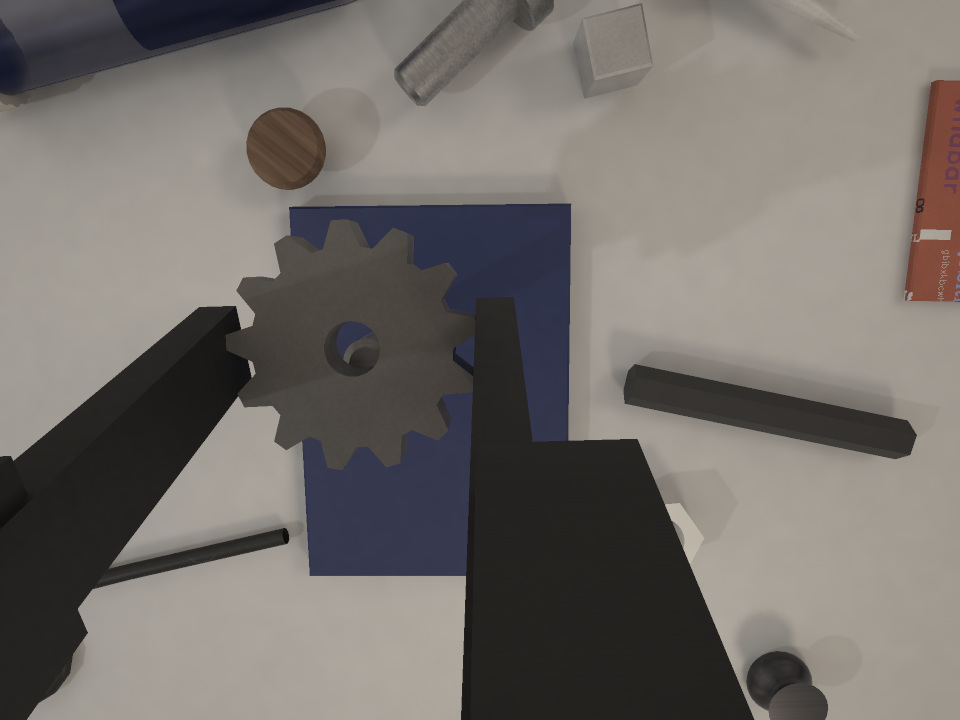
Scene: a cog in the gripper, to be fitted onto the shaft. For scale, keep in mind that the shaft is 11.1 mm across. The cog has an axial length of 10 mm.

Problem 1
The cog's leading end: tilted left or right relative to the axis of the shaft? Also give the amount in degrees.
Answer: 0°

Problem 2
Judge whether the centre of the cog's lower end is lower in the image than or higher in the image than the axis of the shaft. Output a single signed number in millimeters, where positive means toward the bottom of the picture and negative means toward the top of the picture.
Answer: -5.2

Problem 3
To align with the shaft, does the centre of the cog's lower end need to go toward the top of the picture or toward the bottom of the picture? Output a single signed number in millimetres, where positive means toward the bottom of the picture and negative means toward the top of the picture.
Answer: 5.2

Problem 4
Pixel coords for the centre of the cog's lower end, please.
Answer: (362, 342)

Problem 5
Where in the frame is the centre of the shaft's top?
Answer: (365, 363)

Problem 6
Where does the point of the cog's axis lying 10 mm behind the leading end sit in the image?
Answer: (352, 349)

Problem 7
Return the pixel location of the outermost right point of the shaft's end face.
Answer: (382, 363)

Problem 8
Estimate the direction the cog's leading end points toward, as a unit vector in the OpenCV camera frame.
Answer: [0.02, -0.15, 0.99]

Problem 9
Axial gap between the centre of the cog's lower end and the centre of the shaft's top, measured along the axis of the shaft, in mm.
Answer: Hard to tell from nearly end-on: about 0 to 8 mm. A look from the side would settle it.

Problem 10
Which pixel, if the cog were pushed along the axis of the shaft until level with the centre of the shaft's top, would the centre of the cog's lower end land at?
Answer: (365, 341)
